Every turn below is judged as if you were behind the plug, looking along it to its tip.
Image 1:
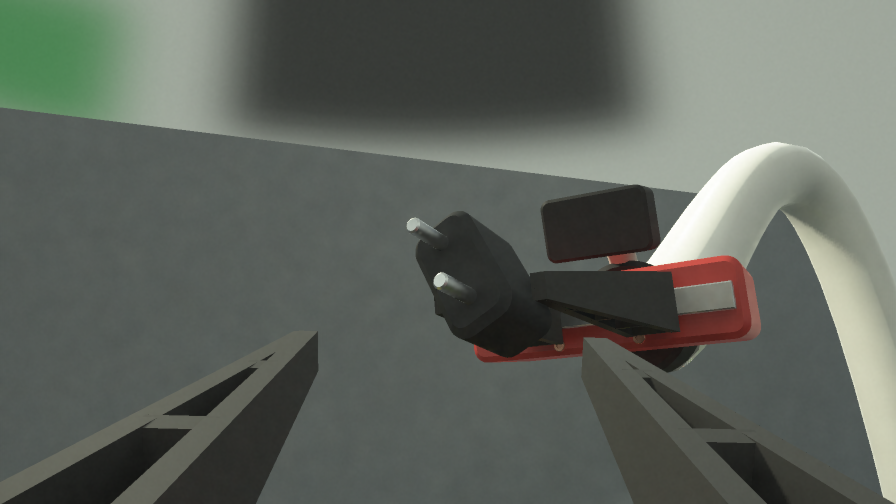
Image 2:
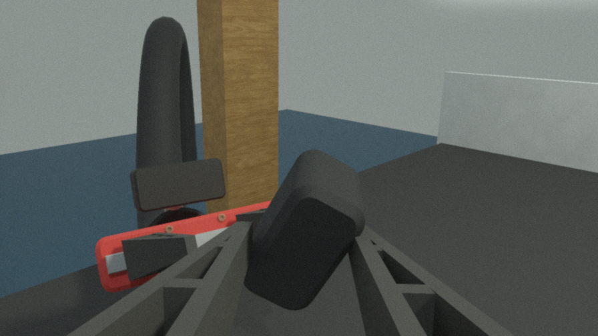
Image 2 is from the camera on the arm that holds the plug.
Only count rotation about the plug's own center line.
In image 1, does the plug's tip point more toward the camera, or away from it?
Toward
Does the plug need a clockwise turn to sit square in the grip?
No
